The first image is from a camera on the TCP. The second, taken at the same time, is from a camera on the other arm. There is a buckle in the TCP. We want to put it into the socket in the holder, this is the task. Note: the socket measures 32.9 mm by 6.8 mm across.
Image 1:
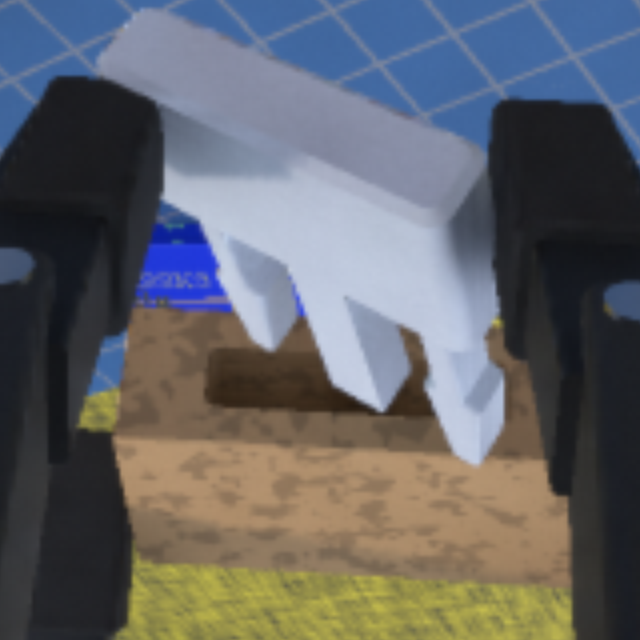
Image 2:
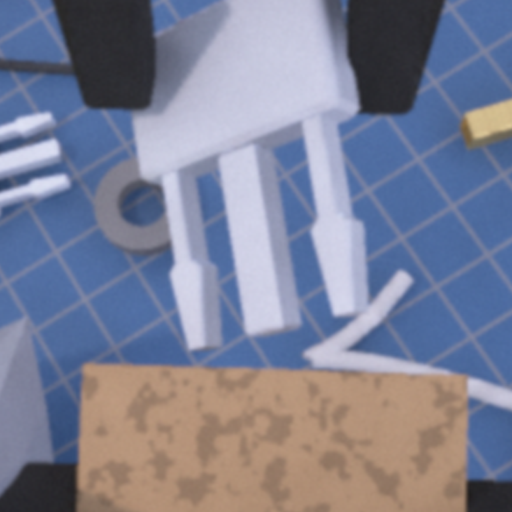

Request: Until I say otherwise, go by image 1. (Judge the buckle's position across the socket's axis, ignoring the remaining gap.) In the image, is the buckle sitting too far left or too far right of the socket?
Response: Right
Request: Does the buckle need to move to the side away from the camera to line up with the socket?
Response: Yes
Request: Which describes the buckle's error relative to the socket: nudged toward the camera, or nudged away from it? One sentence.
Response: It's nudged toward the camera.
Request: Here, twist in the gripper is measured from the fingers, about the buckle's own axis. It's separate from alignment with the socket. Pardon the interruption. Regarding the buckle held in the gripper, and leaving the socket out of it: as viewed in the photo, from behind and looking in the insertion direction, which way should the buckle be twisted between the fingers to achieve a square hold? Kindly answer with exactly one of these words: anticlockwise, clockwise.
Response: anticlockwise
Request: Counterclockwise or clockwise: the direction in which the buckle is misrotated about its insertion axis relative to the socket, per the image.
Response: clockwise
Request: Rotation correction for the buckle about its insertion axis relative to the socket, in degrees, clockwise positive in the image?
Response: -31.4
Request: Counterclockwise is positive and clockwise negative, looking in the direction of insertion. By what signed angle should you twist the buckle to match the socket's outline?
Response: +31.4°
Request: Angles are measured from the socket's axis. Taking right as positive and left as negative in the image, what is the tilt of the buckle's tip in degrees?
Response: 11.0°
